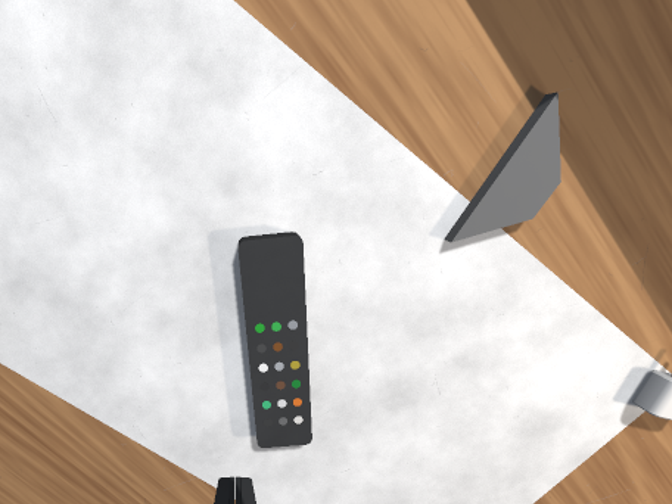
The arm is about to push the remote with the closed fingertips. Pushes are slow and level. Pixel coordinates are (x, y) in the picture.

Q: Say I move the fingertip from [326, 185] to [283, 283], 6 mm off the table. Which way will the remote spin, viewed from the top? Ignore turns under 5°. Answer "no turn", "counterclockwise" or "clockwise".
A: counterclockwise
